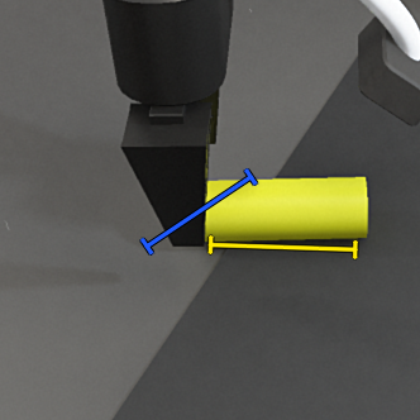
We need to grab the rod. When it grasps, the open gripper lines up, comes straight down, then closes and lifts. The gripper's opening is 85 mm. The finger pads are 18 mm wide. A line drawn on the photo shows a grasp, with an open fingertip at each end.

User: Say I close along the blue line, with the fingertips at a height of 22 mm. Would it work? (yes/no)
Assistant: no
